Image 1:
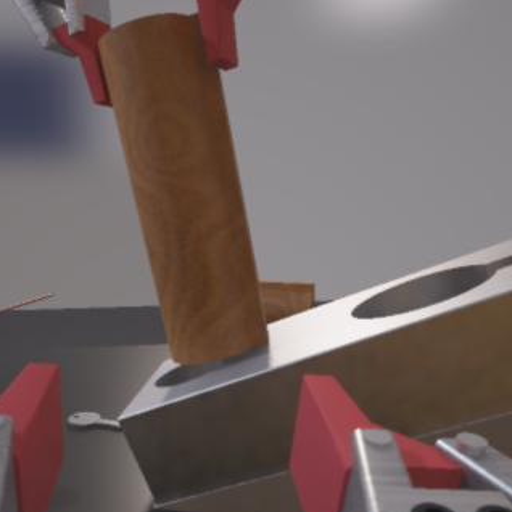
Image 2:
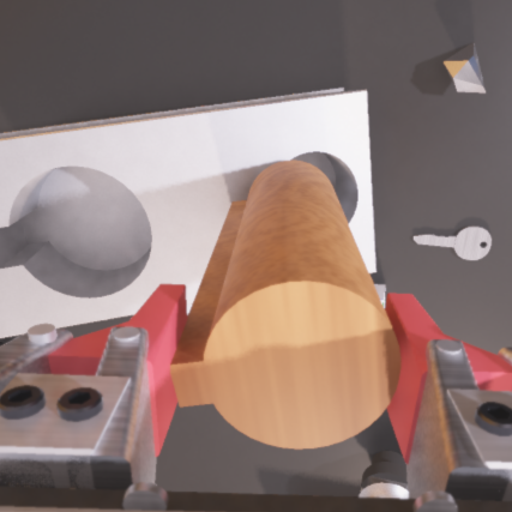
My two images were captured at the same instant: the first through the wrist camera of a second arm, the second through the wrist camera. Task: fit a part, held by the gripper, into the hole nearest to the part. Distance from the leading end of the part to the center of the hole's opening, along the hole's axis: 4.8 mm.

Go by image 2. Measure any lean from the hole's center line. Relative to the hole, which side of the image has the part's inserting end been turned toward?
Right

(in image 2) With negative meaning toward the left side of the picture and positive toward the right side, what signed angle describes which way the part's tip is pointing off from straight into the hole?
+9°

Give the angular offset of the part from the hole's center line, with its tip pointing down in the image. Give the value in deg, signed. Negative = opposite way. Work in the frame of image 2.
-3

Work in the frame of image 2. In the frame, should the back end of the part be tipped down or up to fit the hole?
up

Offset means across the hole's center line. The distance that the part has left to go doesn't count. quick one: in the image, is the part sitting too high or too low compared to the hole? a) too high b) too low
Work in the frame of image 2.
b

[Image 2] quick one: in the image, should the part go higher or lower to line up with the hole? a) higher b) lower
a

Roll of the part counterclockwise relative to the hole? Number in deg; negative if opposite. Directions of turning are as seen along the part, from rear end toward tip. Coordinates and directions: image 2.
0

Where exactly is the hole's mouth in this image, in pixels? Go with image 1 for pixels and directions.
(194, 368)

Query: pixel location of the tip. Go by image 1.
(213, 351)

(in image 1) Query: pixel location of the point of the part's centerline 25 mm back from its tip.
(203, 301)

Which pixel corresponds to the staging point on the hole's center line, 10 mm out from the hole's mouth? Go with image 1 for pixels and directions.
(187, 349)

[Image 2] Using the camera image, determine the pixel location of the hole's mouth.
(314, 198)

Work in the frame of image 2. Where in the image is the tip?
(291, 205)

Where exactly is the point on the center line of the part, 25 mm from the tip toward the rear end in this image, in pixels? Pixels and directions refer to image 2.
(292, 220)

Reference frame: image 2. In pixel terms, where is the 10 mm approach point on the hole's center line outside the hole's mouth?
(319, 202)

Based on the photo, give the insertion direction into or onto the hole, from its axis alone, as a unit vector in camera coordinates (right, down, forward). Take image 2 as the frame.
[-0.17, -0.39, 0.91]

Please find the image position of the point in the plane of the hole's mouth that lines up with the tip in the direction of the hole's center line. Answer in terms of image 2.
(290, 203)

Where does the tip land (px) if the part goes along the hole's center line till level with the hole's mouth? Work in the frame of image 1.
(217, 360)
